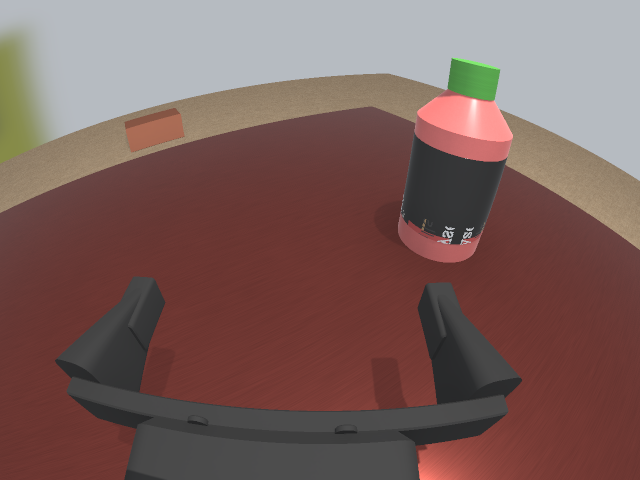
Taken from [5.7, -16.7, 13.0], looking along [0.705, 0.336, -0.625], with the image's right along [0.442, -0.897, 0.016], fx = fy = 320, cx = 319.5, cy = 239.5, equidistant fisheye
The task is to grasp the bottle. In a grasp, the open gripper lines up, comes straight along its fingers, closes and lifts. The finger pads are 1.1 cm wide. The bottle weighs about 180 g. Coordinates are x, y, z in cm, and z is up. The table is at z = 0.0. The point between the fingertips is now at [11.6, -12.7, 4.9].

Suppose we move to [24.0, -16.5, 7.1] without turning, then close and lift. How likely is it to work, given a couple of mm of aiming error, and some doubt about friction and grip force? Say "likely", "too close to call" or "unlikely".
likely
